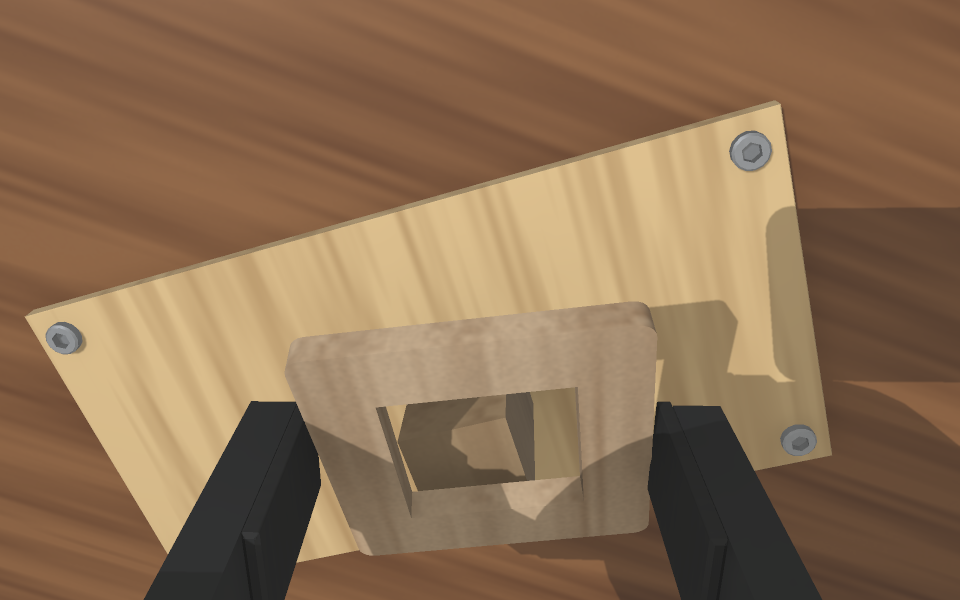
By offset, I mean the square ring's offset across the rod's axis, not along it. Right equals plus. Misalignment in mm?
2.0 mm
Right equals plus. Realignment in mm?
-2.0 mm
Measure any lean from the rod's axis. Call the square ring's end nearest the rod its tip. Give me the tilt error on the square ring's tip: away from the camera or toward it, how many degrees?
Toward the camera, 16°
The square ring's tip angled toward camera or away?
toward
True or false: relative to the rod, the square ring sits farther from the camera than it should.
False
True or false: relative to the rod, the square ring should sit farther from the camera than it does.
True
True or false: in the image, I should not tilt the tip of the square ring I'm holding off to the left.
True
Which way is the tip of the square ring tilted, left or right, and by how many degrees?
Left, 6 degrees
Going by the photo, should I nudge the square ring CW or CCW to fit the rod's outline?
Nudge it 10° CCW.
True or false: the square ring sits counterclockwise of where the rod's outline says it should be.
False.
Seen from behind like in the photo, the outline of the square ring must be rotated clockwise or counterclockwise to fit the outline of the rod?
counterclockwise
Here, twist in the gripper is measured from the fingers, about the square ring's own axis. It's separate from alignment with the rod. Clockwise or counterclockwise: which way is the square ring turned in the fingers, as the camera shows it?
counterclockwise
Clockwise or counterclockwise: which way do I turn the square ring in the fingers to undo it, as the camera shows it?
clockwise
